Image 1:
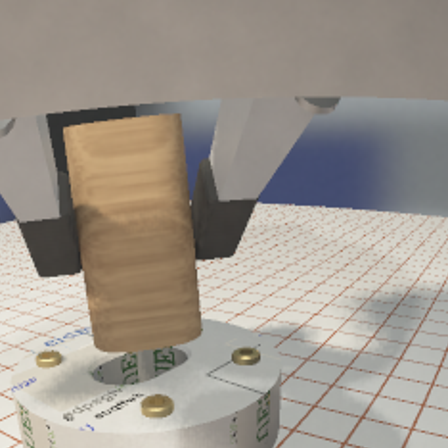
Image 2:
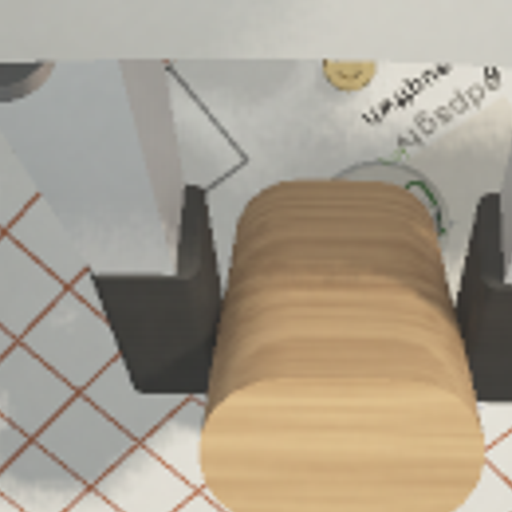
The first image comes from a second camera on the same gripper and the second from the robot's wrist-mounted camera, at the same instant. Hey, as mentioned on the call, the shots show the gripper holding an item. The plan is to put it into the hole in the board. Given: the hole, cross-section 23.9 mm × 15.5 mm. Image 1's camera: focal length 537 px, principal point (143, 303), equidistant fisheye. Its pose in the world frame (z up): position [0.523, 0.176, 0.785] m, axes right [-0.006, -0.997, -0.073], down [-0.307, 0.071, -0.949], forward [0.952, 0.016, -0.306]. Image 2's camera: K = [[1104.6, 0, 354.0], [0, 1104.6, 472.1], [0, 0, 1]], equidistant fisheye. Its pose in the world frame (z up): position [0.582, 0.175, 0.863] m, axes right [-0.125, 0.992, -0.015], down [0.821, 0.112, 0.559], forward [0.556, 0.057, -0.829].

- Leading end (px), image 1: (148, 336)
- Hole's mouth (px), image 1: (140, 361)
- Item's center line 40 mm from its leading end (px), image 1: (125, 147)
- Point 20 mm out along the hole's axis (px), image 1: (133, 275)
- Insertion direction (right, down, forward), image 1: [0.07, 0.95, 0.31]
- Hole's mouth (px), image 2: (351, 246)
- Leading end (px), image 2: (335, 240)
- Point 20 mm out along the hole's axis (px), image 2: (348, 316)
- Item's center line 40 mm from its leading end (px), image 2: (341, 423)
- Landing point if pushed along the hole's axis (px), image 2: (337, 218)
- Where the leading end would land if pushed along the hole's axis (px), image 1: (150, 366)
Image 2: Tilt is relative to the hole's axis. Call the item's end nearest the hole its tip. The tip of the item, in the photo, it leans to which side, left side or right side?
left
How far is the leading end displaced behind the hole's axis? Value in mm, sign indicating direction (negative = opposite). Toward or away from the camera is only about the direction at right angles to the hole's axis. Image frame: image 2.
-3.5
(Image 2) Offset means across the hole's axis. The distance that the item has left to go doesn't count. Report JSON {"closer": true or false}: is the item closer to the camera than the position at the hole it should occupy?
{"closer": true}
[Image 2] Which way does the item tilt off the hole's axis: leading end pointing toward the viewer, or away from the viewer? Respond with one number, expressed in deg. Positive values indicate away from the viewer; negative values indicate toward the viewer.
-1
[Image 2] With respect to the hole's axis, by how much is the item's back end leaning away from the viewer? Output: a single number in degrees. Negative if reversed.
1
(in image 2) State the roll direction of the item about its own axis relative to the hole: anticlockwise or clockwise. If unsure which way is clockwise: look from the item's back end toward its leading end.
Clockwise
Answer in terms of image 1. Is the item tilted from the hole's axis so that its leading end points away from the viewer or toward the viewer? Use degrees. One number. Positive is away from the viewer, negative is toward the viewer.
-1
